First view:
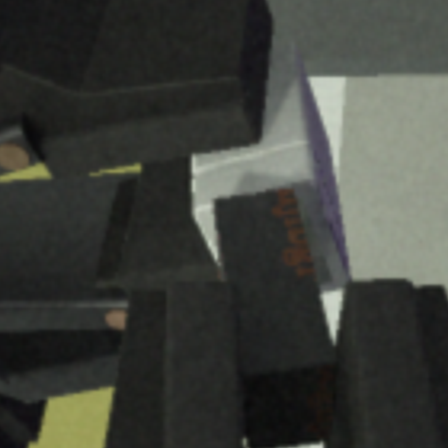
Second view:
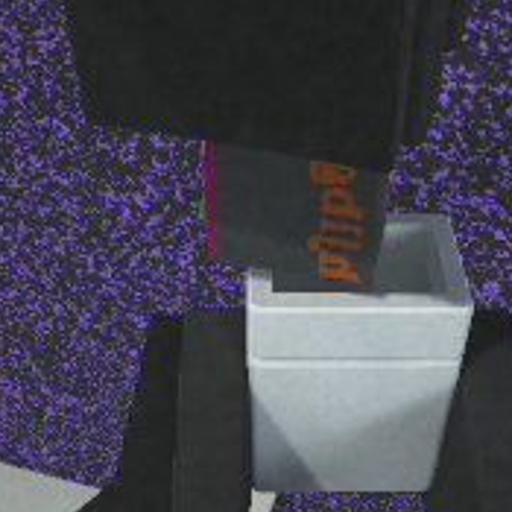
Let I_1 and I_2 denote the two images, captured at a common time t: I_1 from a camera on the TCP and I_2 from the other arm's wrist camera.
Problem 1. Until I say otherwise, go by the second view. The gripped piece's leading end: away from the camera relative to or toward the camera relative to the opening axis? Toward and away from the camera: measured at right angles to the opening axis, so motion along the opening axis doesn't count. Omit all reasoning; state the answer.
toward
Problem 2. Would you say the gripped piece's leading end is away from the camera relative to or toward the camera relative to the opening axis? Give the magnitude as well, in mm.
toward, 1.7 mm
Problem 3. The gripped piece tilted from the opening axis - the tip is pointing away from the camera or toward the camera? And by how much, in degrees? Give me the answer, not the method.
toward, 5.8 deg
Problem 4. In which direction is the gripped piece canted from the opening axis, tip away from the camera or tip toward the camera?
toward
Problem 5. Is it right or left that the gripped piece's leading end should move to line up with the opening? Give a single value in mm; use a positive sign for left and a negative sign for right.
-5.4
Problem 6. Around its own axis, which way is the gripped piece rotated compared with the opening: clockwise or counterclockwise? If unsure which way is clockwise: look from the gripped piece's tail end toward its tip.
clockwise
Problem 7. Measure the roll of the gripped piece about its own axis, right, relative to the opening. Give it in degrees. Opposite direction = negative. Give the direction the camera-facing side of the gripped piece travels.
-14.6
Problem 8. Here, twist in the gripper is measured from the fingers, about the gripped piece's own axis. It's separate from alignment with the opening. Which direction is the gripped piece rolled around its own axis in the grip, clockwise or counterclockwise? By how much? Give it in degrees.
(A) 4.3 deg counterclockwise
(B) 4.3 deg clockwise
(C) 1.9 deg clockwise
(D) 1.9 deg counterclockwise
A
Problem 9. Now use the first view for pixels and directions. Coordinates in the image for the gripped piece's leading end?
(255, 237)
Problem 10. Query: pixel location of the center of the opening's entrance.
(276, 251)
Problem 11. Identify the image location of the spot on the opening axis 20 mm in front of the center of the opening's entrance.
(288, 387)
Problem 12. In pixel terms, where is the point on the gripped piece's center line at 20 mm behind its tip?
(283, 373)
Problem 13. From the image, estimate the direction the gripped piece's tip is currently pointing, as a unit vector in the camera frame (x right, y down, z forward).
[-0.10, -0.74, 0.66]
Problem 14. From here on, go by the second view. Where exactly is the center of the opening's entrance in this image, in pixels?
(356, 256)
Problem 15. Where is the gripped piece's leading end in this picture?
(299, 247)
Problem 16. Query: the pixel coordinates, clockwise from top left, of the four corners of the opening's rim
(270, 222), (431, 224), (448, 294), (271, 293)
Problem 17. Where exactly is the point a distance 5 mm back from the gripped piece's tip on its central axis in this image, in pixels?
(300, 200)
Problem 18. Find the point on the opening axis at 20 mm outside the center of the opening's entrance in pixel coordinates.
(372, 65)
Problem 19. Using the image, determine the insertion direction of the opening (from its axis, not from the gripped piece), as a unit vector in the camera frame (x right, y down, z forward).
[0.00, 0.71, 0.71]
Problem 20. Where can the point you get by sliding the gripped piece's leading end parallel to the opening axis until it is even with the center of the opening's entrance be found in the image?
(298, 264)
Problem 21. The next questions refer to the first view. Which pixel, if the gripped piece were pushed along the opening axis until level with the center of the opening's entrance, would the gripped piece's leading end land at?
(254, 224)
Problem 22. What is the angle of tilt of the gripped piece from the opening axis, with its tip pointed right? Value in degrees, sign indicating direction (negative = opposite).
-5.6
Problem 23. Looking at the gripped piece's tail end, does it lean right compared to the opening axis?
yes
